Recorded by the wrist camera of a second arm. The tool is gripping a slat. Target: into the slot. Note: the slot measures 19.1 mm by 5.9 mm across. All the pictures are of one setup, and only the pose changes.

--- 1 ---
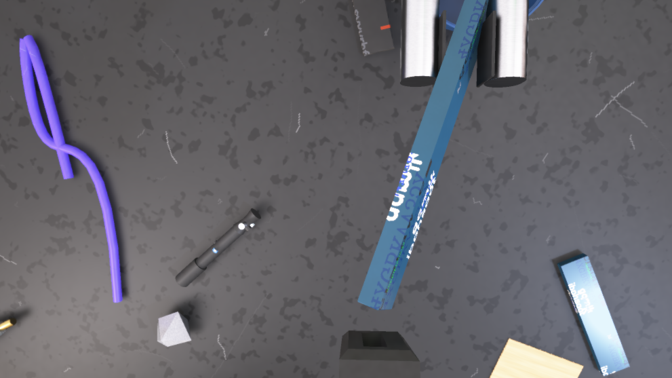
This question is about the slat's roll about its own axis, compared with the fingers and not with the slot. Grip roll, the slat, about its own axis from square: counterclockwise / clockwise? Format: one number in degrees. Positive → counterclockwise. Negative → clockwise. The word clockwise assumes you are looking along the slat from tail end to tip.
-16
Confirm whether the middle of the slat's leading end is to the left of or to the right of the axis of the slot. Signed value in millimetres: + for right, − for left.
0.6
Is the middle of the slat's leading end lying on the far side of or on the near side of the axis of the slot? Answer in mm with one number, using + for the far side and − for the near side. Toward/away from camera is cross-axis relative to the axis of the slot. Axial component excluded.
-4.6
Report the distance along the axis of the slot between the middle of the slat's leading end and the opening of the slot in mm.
9.1 mm

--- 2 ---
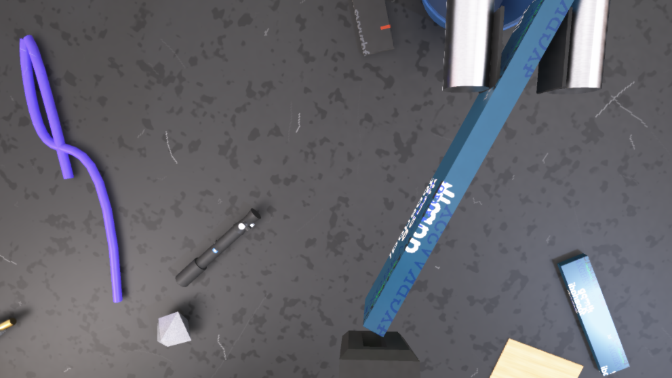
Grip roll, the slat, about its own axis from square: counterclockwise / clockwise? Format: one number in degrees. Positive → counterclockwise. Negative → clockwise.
-4
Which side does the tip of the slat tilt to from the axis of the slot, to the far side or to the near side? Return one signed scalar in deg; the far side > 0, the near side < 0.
15
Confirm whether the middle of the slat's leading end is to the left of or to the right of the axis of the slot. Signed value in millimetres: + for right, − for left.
-0.1
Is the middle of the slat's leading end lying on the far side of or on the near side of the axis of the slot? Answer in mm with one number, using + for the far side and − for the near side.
-2.9
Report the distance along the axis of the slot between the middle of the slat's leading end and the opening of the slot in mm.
6.1 mm

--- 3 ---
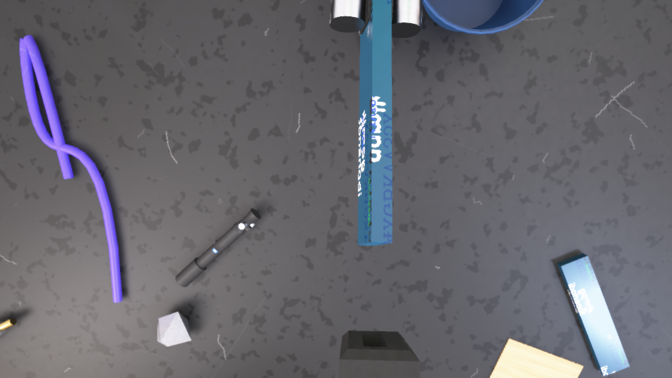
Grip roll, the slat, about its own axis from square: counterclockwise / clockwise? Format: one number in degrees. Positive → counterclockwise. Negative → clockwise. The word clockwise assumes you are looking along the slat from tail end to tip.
0
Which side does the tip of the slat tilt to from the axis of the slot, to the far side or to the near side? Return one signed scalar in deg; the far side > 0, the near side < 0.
0
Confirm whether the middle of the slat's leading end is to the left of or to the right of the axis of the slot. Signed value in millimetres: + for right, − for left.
0.0
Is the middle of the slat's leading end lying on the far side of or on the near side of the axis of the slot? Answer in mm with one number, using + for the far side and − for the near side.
0.0
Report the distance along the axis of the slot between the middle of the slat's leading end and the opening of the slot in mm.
25.3 mm

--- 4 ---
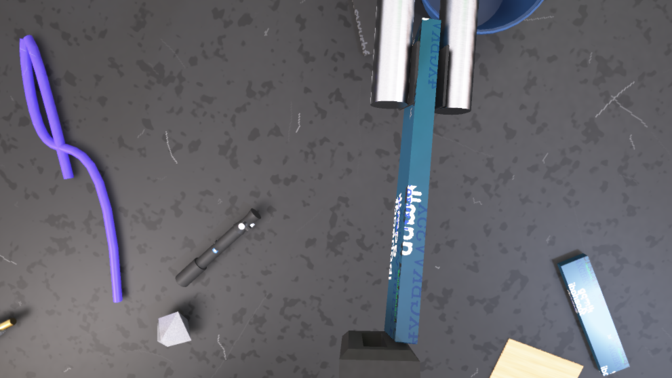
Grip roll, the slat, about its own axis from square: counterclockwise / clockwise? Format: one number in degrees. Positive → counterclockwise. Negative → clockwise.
-10
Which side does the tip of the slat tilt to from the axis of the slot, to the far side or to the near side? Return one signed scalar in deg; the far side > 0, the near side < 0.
-3
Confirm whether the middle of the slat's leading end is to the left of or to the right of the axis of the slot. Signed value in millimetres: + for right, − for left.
6.9
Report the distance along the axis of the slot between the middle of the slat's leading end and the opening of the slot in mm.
0.7 mm

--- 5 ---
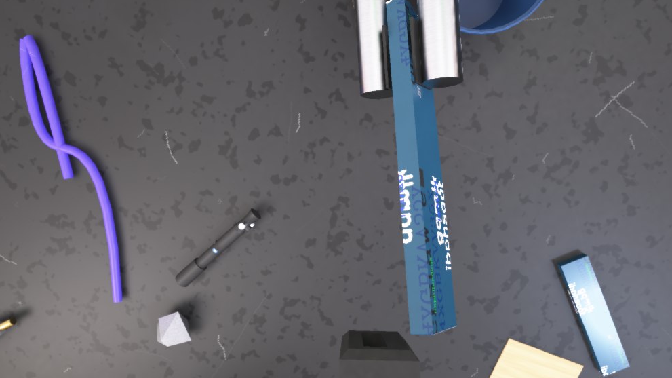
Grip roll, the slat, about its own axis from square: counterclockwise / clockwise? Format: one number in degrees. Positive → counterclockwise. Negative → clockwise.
0
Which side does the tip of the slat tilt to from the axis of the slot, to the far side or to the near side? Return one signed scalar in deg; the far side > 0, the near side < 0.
-3
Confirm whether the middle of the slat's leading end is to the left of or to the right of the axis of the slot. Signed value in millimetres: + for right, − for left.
15.8
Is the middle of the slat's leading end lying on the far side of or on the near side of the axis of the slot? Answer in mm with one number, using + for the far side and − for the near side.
-6.1
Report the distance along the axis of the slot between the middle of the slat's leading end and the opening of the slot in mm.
3.9 mm

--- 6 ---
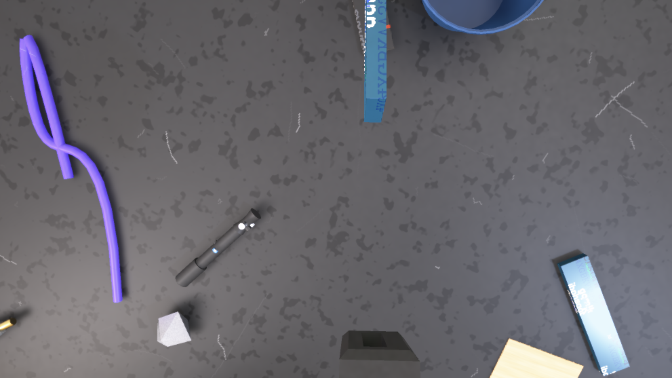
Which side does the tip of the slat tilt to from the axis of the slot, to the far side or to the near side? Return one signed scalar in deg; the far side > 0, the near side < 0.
0
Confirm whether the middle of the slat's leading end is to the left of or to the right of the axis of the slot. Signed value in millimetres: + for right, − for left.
0.0
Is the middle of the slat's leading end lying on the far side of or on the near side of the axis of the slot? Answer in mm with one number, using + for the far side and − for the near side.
0.0
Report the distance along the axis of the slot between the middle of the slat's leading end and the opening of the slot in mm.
64.4 mm

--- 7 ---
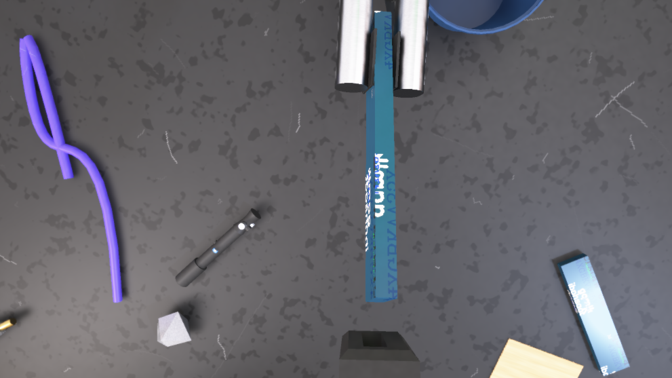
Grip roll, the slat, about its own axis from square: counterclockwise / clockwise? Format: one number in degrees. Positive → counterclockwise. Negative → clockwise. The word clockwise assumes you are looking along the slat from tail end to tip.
-6
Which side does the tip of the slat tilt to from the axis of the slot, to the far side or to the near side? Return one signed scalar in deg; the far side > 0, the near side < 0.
-8
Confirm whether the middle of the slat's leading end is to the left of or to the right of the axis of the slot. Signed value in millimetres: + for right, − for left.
1.8
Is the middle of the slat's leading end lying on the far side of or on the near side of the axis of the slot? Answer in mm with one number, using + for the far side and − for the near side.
0.8
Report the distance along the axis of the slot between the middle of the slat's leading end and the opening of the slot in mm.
10.0 mm

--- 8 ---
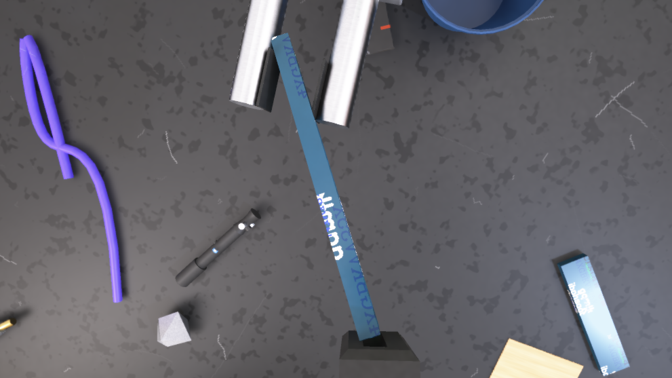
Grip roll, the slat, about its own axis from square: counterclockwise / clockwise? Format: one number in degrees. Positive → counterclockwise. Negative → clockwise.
-1
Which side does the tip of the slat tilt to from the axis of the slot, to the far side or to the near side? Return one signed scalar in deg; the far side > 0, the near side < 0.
-1
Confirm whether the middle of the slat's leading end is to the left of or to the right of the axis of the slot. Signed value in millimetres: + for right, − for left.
-0.9
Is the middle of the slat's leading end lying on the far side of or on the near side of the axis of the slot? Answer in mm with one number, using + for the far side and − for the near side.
3.0
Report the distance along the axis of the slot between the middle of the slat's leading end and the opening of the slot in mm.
1.1 mm
